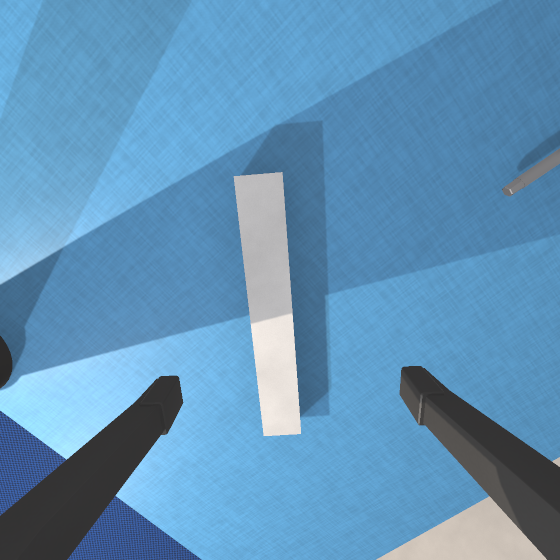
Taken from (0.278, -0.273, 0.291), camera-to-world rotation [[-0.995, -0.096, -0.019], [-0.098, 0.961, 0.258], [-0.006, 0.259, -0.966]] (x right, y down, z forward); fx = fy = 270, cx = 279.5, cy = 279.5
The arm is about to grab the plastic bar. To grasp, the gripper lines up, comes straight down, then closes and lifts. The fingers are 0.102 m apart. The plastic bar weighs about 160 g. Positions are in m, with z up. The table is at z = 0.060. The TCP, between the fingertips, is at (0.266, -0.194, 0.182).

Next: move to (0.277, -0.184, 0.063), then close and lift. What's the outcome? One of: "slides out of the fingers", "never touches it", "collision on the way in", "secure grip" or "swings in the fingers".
secure grip

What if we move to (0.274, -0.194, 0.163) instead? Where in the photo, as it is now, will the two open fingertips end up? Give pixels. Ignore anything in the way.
(179, 365) and (370, 358)

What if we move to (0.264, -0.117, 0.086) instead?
(221, 394) and (337, 390)

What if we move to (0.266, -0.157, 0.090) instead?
(220, 356) and (343, 351)

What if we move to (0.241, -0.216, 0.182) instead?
(236, 351) and (465, 342)
